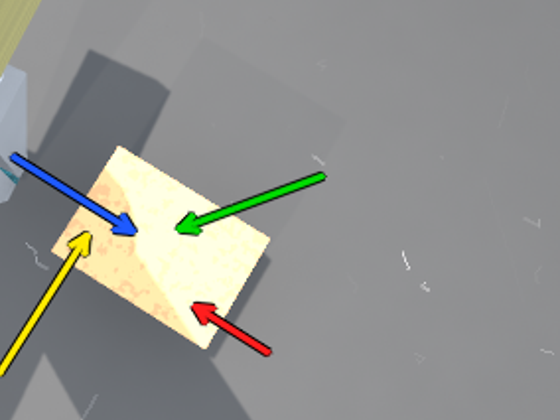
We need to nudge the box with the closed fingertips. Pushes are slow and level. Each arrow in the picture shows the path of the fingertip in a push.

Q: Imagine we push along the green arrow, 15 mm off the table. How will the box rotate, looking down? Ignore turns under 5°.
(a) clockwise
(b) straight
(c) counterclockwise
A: b
